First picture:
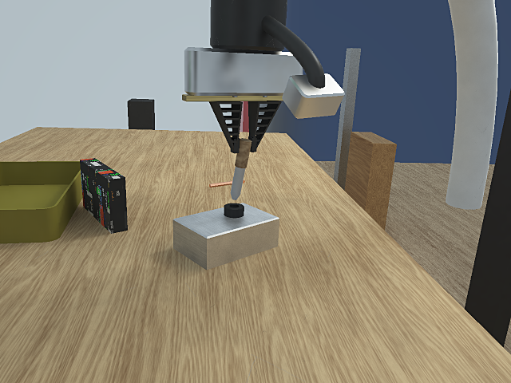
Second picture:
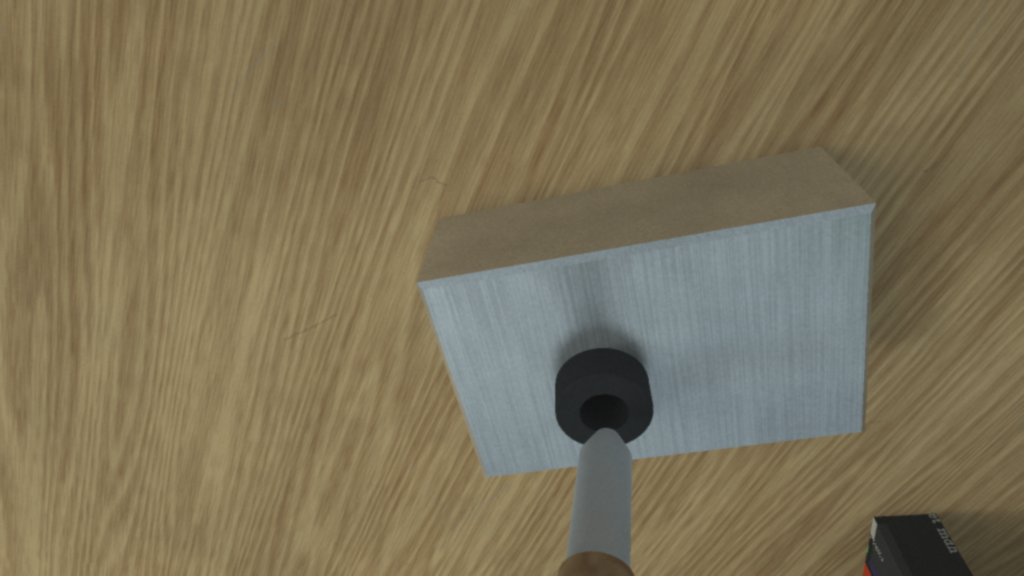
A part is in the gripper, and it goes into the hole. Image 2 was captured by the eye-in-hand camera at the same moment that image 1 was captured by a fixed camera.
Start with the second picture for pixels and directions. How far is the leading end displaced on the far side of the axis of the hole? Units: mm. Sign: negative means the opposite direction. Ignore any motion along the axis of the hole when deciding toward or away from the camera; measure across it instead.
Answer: 0.0

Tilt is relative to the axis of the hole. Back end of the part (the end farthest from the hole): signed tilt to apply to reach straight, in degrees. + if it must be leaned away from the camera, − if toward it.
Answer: 7°

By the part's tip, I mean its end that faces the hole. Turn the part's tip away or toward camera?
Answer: toward

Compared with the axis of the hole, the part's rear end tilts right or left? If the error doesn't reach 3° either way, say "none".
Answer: left

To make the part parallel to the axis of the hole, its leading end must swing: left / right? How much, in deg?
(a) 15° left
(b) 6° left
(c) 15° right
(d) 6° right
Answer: b

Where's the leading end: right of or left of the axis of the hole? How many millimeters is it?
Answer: right, 0.1 mm
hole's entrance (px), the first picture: x=234, y=206
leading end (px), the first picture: x=234, y=199
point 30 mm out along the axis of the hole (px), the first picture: x=234, y=180
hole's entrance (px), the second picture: x=604, y=413
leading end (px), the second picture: x=606, y=438
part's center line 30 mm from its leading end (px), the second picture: x=599, y=542
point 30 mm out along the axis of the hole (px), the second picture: x=613, y=519
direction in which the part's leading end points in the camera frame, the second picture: [0.17, -0.42, 0.89]
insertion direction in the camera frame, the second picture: [0.06, -0.52, 0.85]
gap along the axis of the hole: 8.2 mm
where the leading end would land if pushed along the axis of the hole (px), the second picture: x=604, y=413
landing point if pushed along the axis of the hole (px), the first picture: x=234, y=206
